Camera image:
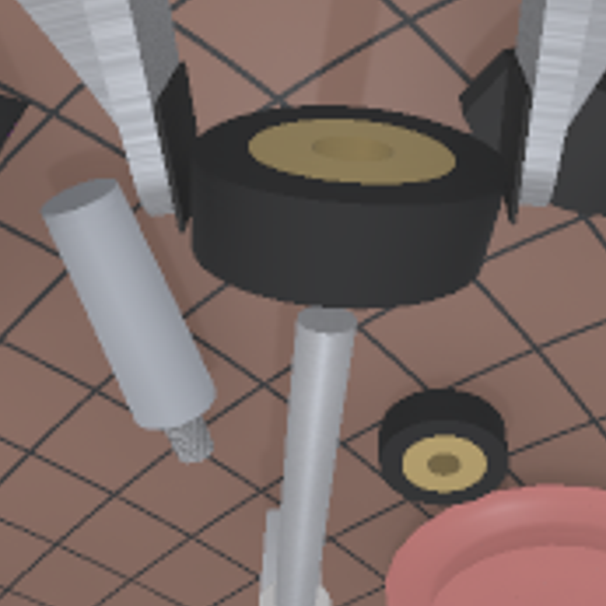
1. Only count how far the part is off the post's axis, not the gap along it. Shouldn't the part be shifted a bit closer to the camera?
Yes
